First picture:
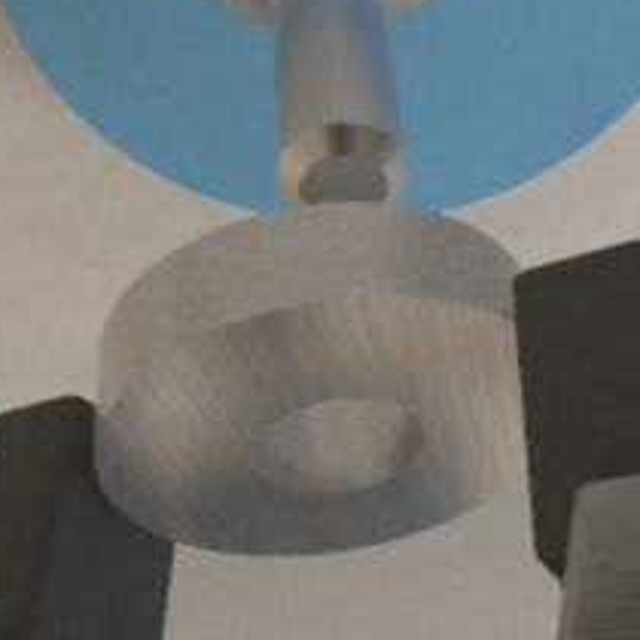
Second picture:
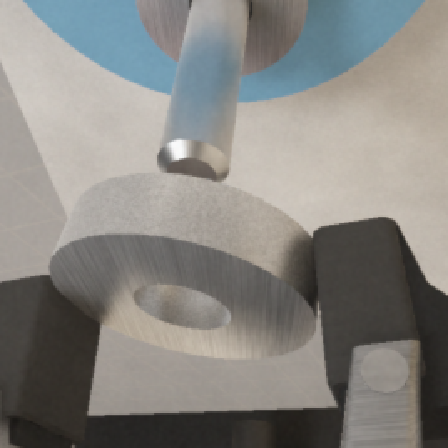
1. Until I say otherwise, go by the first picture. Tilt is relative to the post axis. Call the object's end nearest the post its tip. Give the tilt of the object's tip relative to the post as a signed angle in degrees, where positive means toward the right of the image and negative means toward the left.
-5°
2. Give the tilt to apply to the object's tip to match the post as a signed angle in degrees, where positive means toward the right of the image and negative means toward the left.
+5°
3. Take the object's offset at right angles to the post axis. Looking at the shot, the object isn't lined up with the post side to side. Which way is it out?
Left
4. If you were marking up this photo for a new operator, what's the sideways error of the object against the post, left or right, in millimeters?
Left, 2.7 mm
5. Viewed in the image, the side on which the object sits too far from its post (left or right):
Left
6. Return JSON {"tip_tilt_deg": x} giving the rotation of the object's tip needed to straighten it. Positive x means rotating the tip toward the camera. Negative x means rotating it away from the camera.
{"tip_tilt_deg": 2}
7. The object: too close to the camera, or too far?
Too far
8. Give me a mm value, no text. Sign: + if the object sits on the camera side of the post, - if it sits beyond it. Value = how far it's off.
-2.9
